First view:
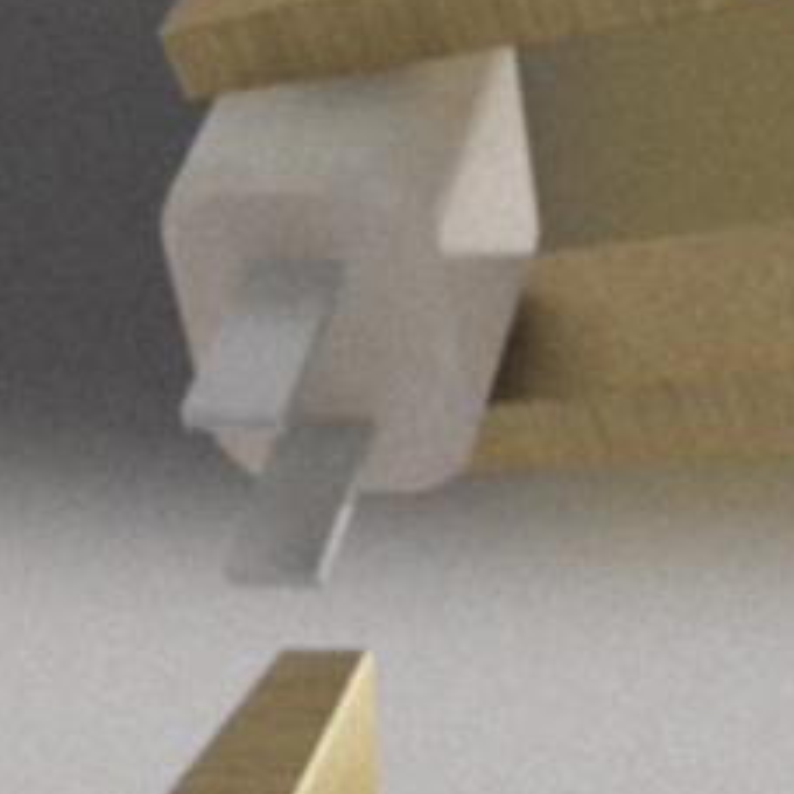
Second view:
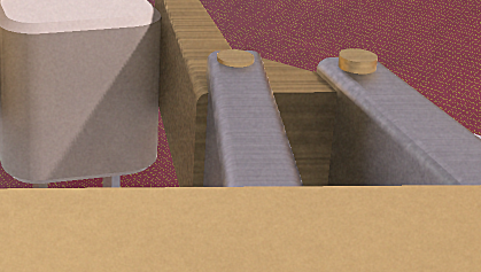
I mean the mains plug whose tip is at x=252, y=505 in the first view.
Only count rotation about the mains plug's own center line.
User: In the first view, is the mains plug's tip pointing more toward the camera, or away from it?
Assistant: toward

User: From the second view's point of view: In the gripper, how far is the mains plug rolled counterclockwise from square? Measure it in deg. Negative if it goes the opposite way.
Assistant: 11

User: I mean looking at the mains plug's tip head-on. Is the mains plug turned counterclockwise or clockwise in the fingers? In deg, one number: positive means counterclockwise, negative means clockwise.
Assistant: -11
